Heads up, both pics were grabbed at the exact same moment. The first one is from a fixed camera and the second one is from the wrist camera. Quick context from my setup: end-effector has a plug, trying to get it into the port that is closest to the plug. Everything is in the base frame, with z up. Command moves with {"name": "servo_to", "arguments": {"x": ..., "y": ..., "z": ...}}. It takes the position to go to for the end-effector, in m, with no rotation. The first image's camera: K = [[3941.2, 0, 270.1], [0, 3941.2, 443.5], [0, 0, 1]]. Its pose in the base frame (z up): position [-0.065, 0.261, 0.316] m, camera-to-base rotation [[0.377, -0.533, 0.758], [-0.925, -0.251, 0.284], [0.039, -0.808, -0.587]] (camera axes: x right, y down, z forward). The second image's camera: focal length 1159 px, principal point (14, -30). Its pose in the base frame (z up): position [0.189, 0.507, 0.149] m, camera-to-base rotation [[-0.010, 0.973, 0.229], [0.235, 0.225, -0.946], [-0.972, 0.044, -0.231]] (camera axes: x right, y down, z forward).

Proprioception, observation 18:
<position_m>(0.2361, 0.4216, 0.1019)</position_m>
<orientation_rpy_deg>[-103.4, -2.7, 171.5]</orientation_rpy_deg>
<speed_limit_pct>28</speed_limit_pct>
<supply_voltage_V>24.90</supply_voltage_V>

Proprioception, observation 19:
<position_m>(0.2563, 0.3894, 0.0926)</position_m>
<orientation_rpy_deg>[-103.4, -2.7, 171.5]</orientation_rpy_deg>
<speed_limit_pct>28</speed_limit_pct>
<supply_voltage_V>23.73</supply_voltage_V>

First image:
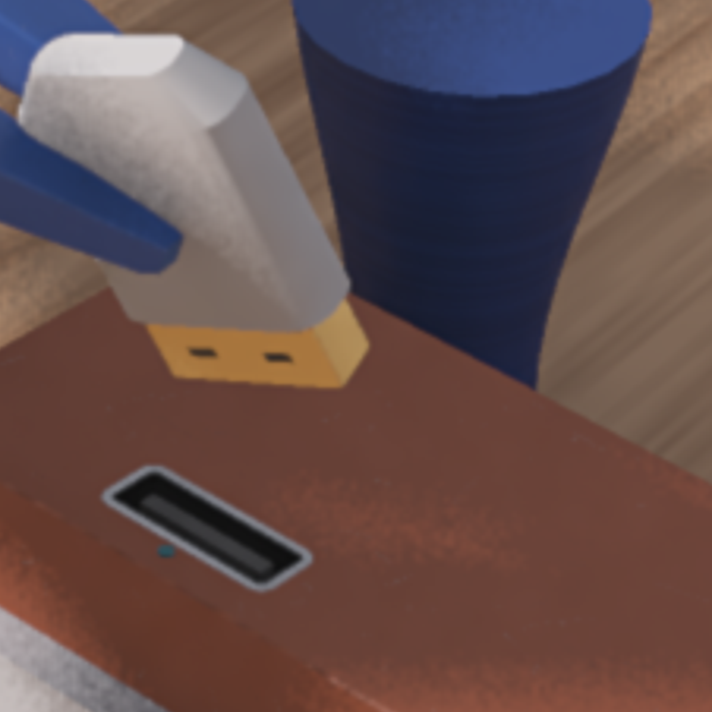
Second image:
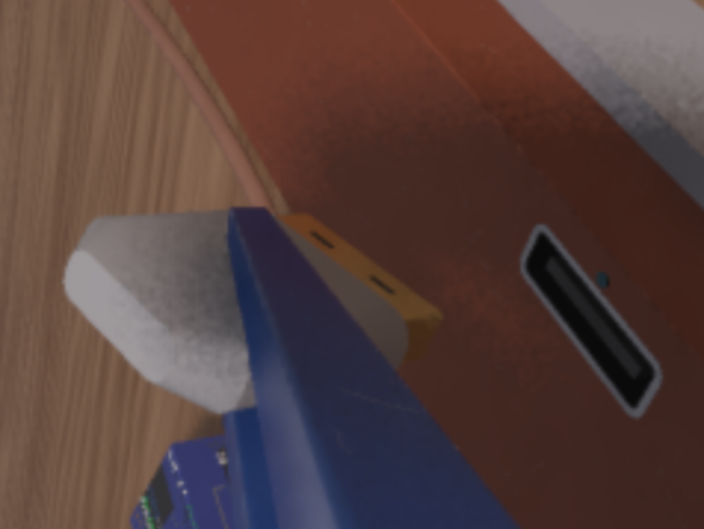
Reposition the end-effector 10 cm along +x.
{"name": "servo_to", "arguments": {"x": 0.3563, "y": 0.3894, "z": 0.0926}}
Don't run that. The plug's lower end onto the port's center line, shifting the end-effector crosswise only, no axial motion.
{"name": "servo_to", "arguments": {"x": 0.2599, "y": 0.3976, "z": 0.0926}}
